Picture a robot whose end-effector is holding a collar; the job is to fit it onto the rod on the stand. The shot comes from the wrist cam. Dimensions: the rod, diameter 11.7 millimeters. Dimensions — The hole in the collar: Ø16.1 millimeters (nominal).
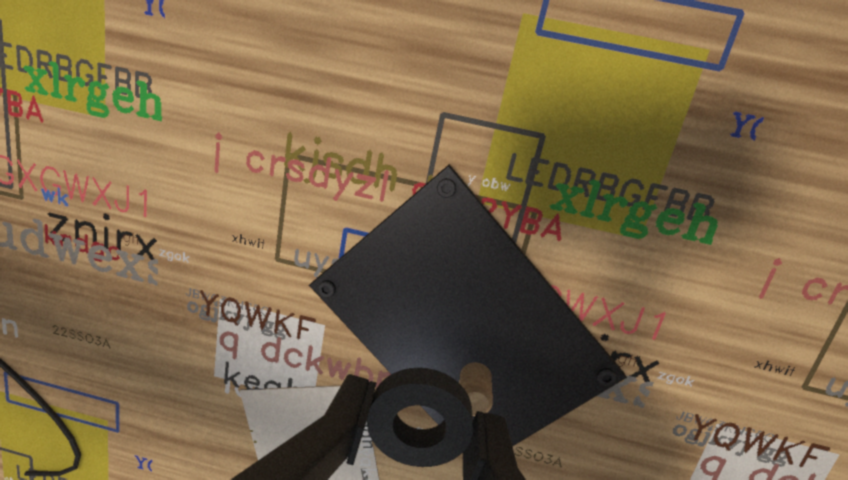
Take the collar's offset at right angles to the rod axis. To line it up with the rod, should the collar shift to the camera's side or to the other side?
the other side

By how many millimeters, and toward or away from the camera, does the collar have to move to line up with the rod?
4.2 mm away from the camera.

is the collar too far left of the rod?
yes

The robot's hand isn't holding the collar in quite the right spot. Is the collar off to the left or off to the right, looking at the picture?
It's off to the left.

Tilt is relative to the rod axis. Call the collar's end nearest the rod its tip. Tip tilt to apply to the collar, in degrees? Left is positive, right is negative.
-3.1°

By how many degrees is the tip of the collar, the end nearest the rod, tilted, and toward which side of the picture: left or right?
3.1° to the left

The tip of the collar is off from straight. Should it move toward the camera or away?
away

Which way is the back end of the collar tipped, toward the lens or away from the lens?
Away from the lens
